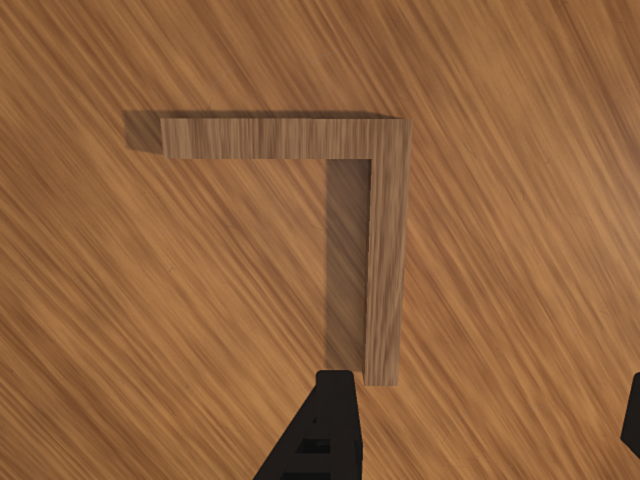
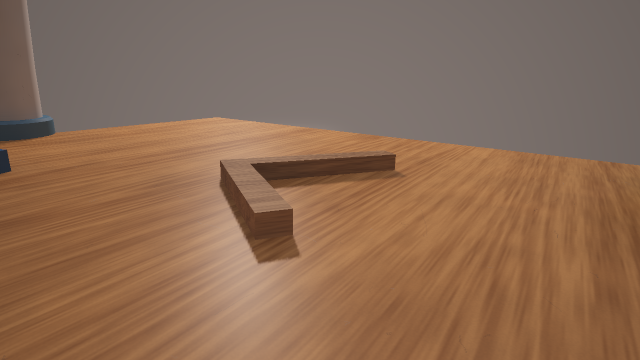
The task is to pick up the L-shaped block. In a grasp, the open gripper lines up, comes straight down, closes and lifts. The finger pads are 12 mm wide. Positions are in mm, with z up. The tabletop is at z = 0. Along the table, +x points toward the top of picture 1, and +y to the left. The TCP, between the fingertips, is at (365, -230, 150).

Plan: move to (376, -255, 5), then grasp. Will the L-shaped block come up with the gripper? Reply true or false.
false

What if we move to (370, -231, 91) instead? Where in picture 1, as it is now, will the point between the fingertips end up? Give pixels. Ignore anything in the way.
(423, 274)

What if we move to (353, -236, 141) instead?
(497, 428)

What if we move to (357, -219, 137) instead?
(413, 399)
